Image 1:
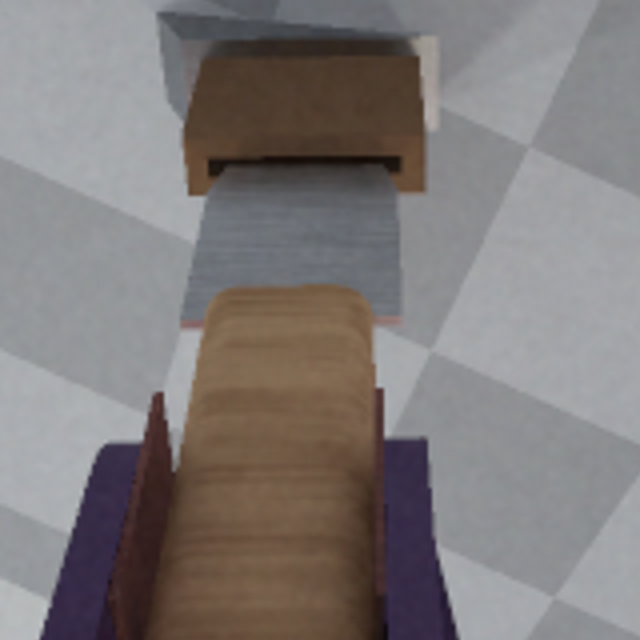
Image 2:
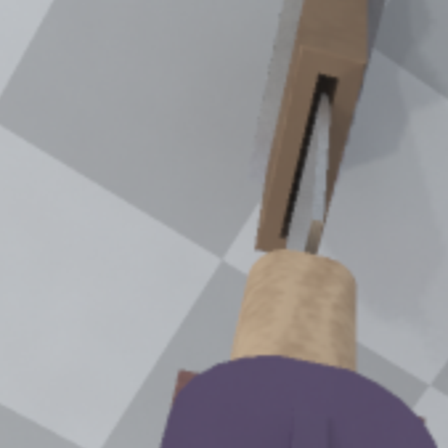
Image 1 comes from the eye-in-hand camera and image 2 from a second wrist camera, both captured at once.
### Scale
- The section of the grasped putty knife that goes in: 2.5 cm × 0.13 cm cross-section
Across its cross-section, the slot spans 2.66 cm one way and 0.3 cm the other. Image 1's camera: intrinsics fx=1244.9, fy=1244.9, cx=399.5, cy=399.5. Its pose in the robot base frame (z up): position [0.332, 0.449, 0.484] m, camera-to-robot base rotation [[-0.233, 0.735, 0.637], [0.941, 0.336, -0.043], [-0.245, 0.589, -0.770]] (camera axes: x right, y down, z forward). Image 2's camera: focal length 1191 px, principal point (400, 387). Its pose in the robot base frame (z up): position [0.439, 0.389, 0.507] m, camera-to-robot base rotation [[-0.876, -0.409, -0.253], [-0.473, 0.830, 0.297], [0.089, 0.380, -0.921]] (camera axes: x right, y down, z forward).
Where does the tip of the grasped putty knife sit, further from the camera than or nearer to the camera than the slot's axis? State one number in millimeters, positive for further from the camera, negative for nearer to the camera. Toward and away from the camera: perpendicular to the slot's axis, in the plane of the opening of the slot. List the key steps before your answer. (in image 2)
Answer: Image 2: leading end at (307, 163), slot at (307, 161)
Image 1: leading end at (305, 167), slot at (305, 166)
Let g be the gap along the axis, d the offset away from image 2's camera, and s the offset to the right in image 2
s ≈ 0.0 mm
In image 2 it looks 0.2 mm out along the axis: 0.45 g + 0.89 d = 0.2
In image 1 it looks 0.2 mm out along the axis: 0.45 g - 0.23 d - 0.86 s = 0.2
Solving: g = 0.4 mm, d = 0.0 mm
Answer: 0.0

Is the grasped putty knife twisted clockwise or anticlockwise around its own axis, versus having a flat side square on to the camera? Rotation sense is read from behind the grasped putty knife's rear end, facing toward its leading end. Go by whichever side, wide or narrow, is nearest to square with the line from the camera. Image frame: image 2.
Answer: Clockwise

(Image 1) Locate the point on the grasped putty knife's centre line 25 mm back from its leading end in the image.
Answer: (296, 263)

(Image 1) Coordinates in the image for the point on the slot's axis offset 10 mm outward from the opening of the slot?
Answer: (302, 201)

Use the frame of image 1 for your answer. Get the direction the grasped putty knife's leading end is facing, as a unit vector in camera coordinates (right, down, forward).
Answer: [-0.02, -0.61, 0.79]

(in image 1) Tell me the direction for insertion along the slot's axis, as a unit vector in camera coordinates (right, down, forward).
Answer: [-0.02, -0.61, 0.79]

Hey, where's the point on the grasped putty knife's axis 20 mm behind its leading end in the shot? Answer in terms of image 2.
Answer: (301, 233)

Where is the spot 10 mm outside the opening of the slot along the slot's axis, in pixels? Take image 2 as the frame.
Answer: (304, 195)

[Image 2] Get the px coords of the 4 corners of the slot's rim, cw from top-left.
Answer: (318, 72), (339, 78), (298, 242), (279, 237)

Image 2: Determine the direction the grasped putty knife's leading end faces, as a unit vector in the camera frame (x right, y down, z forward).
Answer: [-0.02, -0.61, 0.79]

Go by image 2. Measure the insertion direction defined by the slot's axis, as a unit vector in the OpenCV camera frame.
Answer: [-0.02, -0.61, 0.79]

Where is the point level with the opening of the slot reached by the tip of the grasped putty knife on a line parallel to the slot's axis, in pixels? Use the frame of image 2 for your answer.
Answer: (307, 161)

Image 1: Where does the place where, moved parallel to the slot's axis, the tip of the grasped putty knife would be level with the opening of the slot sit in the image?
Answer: (305, 166)
